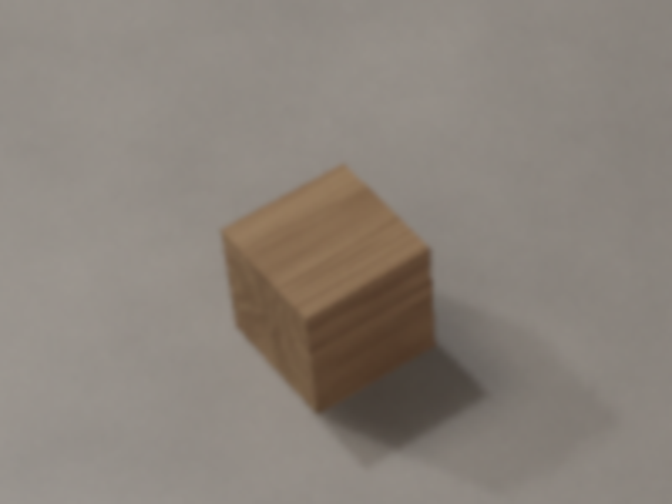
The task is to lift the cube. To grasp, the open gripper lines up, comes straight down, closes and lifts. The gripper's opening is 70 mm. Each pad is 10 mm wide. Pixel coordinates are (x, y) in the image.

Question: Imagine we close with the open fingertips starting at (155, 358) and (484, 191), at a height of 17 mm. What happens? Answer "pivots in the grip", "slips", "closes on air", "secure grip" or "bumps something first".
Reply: secure grip
